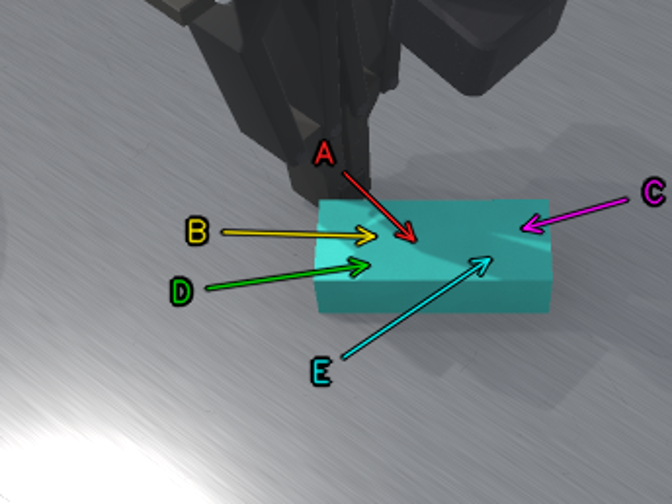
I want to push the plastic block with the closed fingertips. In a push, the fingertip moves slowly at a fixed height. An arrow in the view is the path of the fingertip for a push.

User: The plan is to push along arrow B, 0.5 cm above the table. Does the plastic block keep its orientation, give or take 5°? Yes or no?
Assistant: No
